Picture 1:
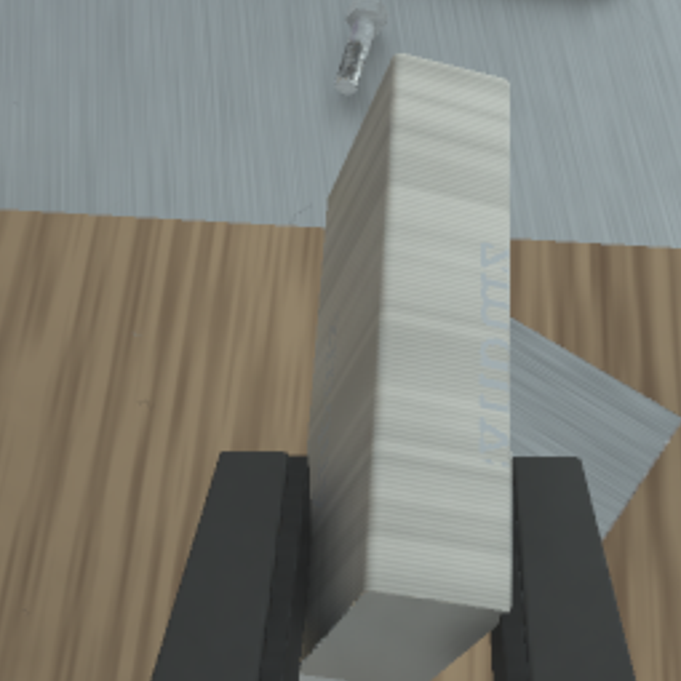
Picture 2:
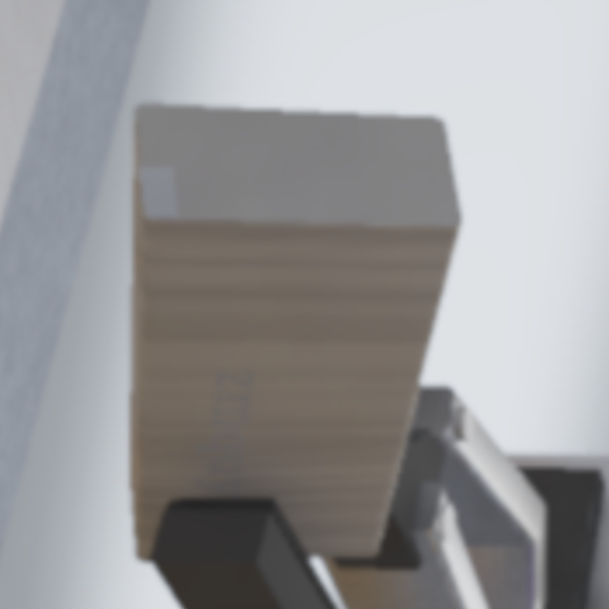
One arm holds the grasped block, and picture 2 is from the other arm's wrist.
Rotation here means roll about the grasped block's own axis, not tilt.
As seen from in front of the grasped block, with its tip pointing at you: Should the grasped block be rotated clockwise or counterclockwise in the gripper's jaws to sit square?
clockwise

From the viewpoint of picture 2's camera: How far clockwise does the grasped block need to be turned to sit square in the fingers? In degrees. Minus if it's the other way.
+17.7

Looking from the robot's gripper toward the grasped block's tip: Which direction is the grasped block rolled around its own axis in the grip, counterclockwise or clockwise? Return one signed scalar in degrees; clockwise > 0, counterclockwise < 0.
+17.7

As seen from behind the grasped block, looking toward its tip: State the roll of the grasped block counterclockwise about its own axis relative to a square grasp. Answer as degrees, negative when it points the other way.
-17.7
